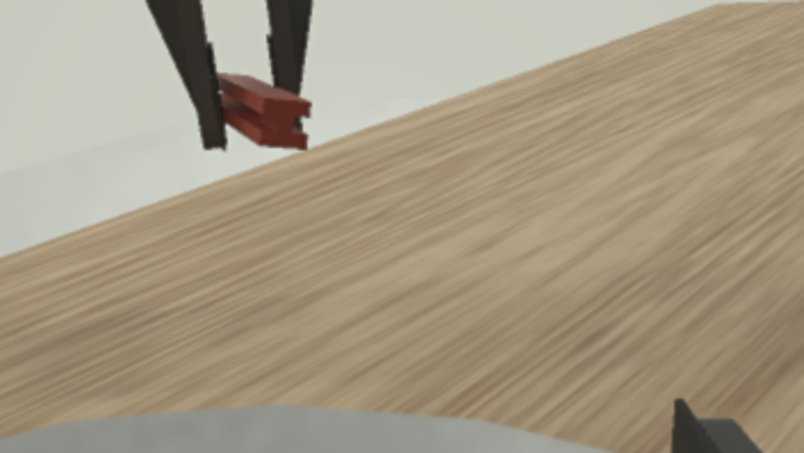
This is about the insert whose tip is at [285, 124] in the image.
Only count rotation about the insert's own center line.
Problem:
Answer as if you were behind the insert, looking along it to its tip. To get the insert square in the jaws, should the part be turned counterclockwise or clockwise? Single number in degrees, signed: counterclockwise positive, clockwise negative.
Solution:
-14

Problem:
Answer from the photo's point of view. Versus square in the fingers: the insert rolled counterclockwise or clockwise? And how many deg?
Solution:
Clockwise, 14°

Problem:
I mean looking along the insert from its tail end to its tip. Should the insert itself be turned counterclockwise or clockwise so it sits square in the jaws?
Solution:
Clockwise
